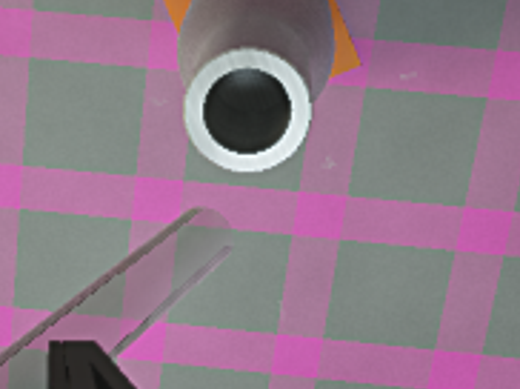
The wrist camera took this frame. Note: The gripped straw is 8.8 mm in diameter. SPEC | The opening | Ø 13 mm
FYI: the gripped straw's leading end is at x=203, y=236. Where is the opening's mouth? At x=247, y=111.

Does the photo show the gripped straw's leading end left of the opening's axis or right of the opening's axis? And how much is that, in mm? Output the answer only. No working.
Left, 5.0 mm
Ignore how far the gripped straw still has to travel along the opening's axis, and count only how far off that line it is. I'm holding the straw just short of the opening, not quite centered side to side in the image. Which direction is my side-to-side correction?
Rightward.
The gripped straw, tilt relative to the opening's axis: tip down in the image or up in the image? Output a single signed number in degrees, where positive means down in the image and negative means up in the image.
0
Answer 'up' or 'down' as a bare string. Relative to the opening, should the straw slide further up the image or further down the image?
up
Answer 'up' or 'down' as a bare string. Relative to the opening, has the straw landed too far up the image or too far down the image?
down
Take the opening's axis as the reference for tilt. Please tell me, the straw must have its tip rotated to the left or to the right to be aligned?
To the left.
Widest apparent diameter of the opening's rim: 90 px
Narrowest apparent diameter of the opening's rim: 86 px
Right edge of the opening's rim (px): x=292, y=113
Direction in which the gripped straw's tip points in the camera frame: [0.43, -0.28, 0.86]
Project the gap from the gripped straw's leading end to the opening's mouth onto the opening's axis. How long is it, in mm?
Hard to tell when looking along the axis: probably 3 to 27 mm. A side view would settle it.
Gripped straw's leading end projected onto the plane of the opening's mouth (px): x=208, y=211
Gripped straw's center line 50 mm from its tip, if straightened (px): x=179, y=364
